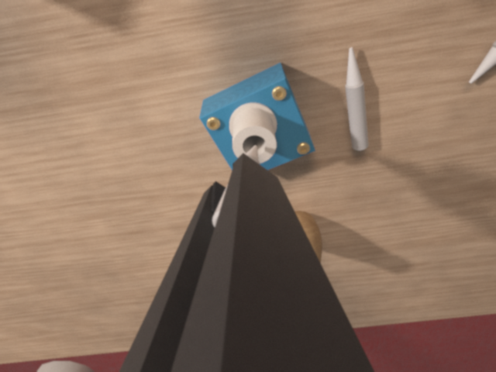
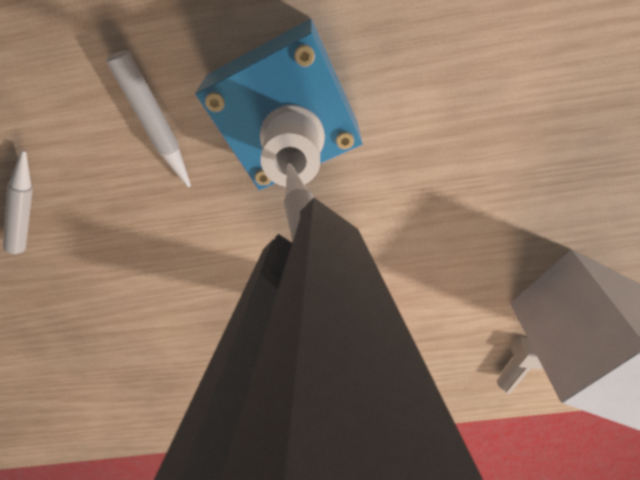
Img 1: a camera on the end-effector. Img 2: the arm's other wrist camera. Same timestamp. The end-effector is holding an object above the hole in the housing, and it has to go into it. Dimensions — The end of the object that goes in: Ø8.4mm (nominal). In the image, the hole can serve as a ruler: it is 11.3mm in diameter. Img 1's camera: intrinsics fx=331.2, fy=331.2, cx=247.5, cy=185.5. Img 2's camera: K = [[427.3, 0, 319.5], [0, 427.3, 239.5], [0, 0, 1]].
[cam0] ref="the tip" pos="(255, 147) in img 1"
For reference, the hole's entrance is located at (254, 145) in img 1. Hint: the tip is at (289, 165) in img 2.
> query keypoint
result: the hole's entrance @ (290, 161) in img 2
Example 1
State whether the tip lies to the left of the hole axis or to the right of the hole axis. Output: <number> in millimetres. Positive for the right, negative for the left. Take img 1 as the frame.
0.5

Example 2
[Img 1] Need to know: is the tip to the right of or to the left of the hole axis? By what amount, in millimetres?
right, 0.5 mm

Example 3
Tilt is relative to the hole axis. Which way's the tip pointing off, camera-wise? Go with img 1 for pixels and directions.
Away from the camera.

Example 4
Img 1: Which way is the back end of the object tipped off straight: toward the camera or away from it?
The back end is tipped toward the camera.

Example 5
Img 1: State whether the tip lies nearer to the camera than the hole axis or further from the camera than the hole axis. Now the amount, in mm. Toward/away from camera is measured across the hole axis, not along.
nearer, 0.4 mm
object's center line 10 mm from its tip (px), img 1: (252, 155)
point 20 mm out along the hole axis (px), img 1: (256, 170)
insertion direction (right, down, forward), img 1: [-0.02, -0.61, 0.79]
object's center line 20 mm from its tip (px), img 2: (299, 202)
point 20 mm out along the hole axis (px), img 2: (288, 191)
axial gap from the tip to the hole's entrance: 1.9 mm
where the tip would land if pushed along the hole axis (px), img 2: (289, 162)
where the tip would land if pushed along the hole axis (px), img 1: (255, 144)
